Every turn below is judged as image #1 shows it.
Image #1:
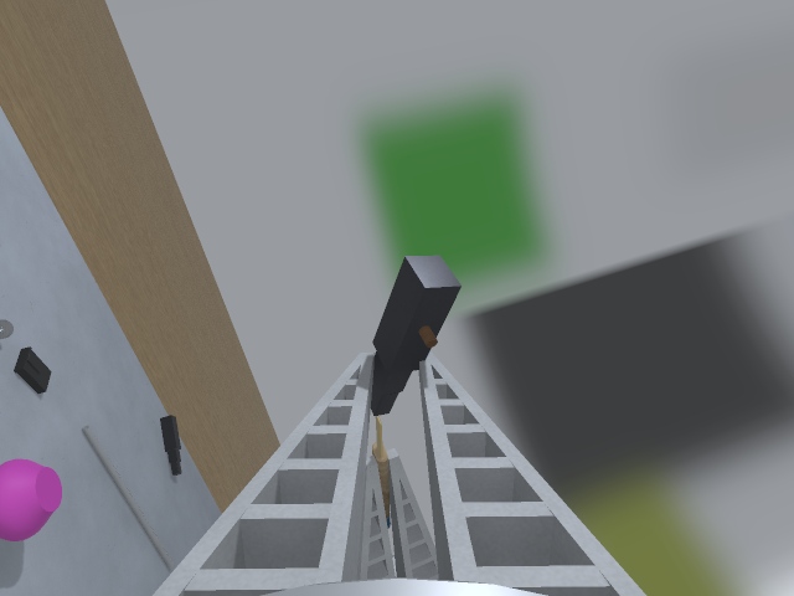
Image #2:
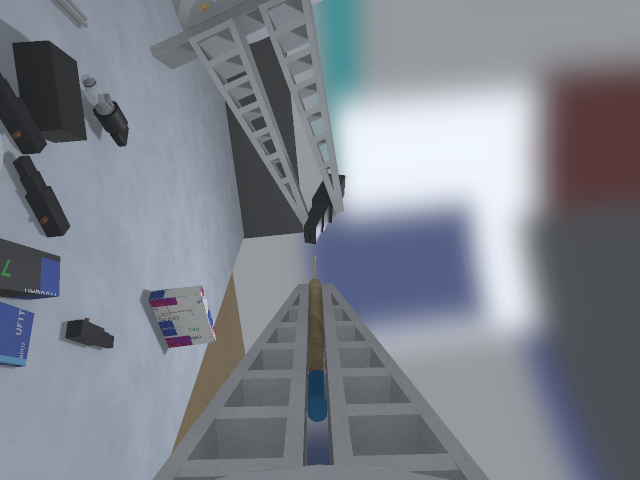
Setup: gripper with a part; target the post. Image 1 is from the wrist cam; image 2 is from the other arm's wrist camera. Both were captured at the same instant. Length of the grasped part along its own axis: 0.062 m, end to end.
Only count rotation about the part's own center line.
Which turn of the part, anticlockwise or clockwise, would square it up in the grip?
clockwise
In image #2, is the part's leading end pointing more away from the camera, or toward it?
toward
